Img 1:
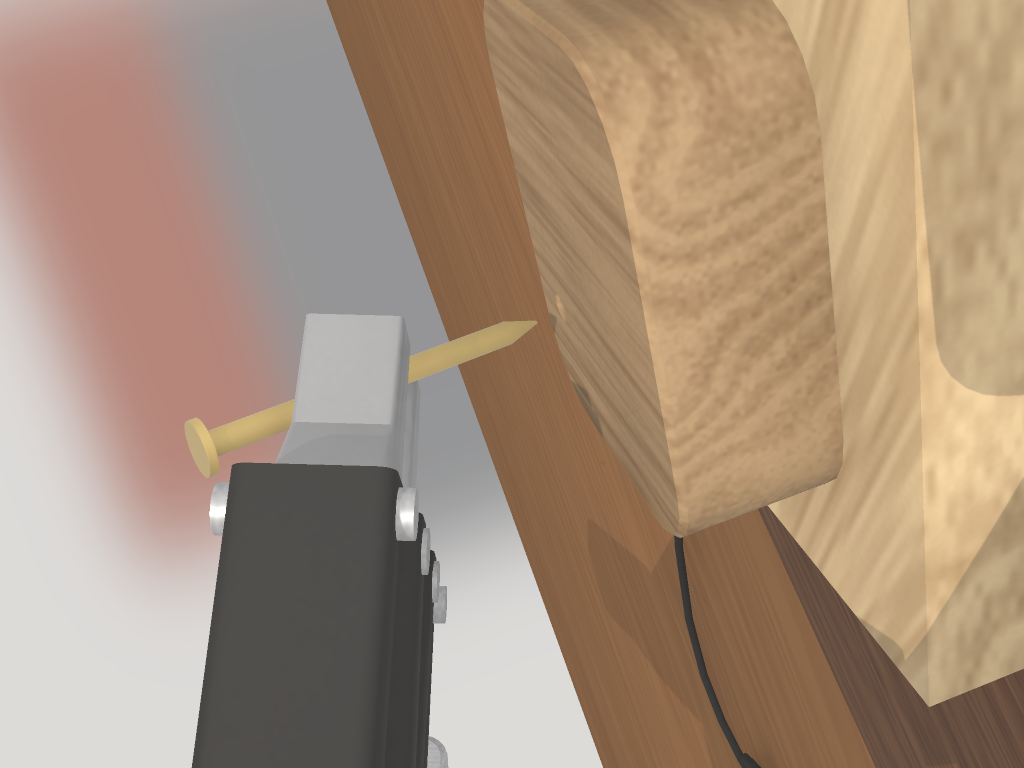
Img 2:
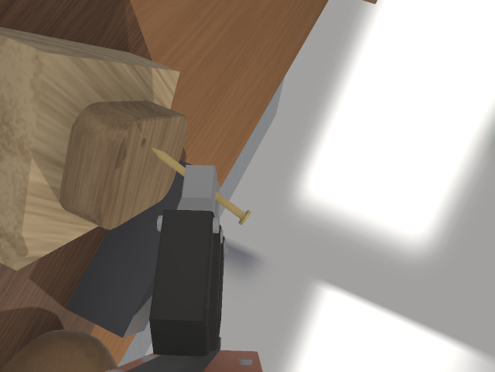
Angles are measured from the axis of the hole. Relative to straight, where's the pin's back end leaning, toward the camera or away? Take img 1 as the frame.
It's leaning toward the camera.

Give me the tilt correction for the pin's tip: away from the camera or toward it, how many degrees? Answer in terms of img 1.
Toward the camera, 22°

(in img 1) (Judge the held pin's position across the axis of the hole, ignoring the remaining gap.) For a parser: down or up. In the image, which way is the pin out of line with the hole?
down

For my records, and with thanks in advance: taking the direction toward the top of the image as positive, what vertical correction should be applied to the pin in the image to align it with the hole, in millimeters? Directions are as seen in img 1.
+1 mm

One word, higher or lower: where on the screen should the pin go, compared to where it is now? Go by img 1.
higher
